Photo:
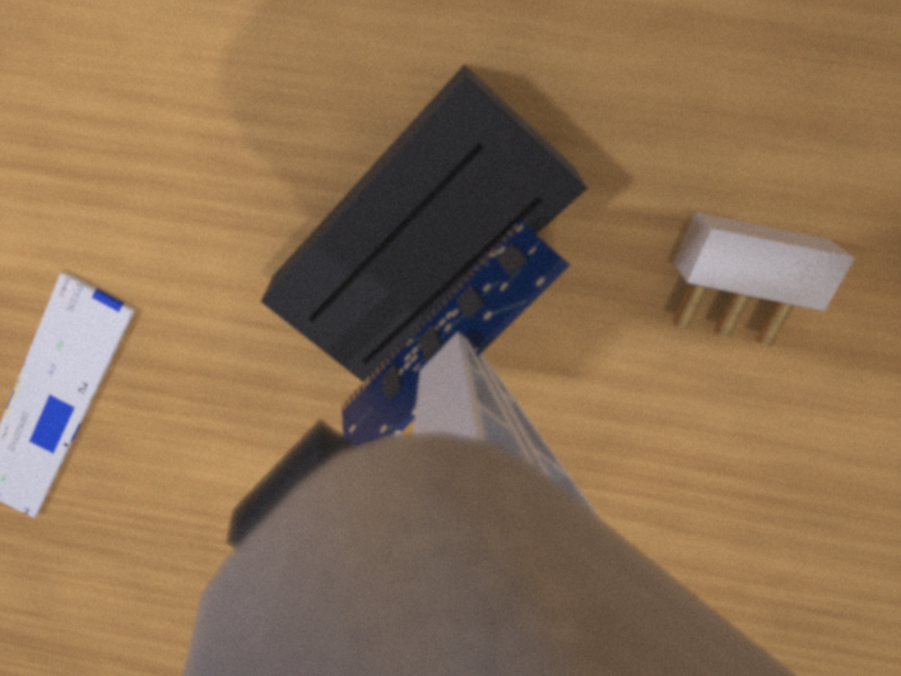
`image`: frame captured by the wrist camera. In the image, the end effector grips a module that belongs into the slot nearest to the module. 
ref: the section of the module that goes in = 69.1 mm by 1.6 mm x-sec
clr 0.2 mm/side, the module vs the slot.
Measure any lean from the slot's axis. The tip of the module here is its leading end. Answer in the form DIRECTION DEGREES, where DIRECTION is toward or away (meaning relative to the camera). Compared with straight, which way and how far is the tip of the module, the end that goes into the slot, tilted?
away 7

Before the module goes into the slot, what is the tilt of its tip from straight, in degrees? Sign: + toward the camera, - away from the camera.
-7°

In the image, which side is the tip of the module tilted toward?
Left

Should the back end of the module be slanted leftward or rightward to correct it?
It should be slanted leftward.

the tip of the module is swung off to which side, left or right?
left

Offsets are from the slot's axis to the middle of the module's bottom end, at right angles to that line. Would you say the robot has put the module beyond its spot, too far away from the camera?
Yes

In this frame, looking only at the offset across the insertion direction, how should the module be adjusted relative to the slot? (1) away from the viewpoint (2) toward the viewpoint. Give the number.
2

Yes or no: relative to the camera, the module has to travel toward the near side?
Yes

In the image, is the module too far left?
Yes

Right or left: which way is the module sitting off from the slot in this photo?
left

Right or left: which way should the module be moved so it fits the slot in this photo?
right
